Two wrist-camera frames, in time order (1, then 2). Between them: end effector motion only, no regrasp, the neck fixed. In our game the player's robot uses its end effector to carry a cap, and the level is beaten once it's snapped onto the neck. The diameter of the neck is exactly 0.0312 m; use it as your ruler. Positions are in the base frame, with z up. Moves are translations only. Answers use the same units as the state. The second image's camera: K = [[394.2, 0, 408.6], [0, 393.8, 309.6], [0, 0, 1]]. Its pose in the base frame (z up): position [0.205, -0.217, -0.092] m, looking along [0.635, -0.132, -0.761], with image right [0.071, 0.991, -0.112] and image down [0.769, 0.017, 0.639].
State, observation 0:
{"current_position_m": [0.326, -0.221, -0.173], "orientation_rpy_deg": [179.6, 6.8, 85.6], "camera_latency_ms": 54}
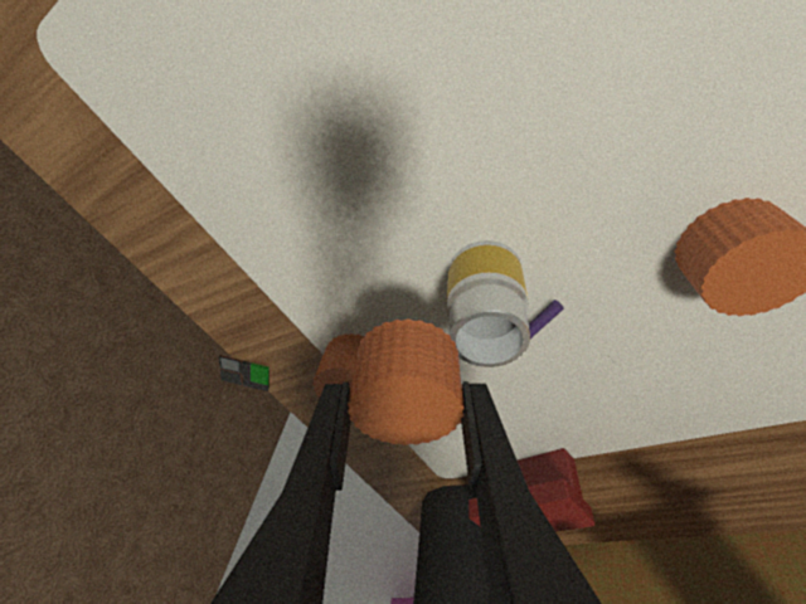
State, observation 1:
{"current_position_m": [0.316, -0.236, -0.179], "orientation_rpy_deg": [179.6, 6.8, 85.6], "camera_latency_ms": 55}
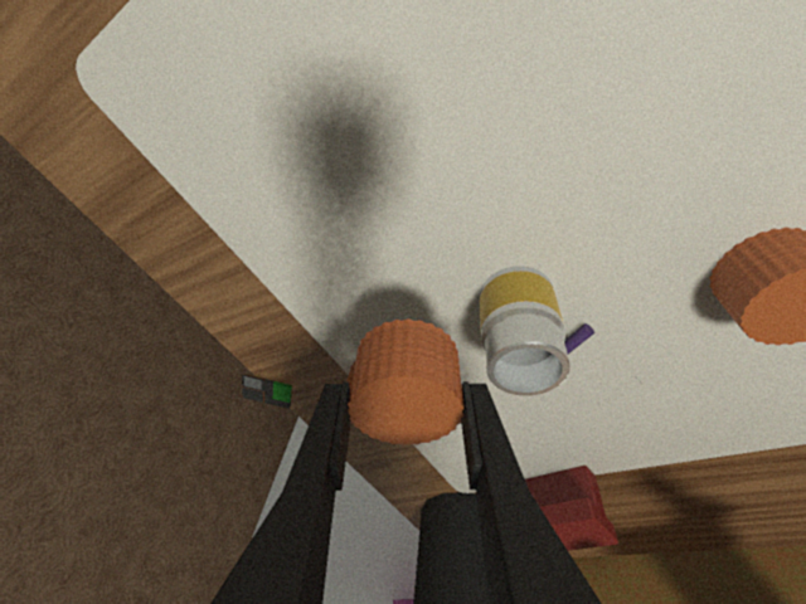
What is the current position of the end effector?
[0.316, -0.236, -0.179]

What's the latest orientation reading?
[179.6, 6.8, 85.6]
